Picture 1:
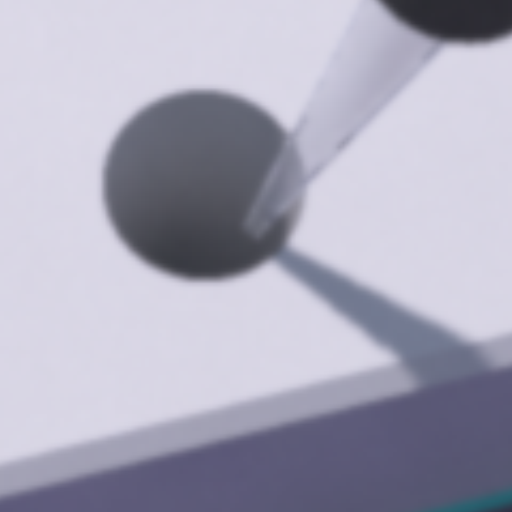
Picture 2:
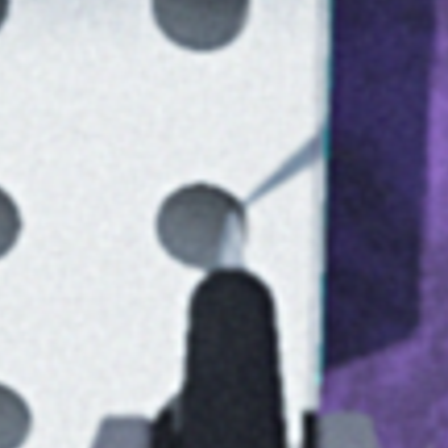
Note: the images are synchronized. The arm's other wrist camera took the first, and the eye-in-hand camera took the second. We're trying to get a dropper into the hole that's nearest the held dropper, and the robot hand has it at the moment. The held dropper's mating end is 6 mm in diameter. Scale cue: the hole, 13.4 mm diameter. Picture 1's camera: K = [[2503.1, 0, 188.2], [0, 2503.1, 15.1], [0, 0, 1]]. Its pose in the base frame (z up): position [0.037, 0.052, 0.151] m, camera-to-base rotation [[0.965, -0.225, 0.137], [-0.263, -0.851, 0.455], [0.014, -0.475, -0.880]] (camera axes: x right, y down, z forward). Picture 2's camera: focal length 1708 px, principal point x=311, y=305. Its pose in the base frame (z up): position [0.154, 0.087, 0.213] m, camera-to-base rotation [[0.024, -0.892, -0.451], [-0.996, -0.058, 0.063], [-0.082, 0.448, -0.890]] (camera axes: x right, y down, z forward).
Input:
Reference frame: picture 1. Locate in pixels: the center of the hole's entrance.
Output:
x=204, y=184

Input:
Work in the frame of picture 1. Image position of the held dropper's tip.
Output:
x=253, y=227

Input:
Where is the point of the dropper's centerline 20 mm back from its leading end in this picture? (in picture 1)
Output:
x=335, y=114

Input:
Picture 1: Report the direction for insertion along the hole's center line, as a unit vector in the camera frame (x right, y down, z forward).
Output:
[-0.04, 0.41, 0.91]

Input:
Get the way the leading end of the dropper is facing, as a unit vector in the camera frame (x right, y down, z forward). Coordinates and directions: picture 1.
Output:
[-0.21, 0.40, 0.89]

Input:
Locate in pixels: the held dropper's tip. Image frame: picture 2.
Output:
x=231, y=216

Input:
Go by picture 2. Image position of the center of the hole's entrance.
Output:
x=202, y=226

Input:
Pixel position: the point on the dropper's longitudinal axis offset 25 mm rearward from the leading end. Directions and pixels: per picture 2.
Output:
x=232, y=267

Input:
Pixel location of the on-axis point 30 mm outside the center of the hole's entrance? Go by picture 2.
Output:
x=187, y=329

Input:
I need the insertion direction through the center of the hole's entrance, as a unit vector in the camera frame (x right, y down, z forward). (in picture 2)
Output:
[0.00, -0.45, 0.89]

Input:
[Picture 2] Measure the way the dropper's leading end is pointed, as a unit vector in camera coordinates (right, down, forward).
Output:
[-0.05, -0.29, 0.95]

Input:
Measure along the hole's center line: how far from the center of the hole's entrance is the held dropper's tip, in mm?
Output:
1 mm

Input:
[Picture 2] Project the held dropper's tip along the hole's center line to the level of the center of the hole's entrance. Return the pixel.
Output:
x=232, y=212

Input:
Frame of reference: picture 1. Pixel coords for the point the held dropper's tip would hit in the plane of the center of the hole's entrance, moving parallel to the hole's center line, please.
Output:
x=252, y=233

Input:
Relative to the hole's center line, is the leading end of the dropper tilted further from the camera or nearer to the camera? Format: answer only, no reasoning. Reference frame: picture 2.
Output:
Further

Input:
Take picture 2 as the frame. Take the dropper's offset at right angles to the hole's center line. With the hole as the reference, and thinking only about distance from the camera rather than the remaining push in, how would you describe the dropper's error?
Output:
Closer to the camera than the target

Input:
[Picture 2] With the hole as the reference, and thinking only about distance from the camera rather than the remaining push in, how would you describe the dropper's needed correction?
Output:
Further from the camera

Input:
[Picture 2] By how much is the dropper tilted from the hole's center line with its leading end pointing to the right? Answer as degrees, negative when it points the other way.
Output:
-1

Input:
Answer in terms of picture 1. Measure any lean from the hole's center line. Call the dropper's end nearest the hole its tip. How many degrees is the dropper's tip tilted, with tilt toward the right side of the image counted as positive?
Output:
-10°
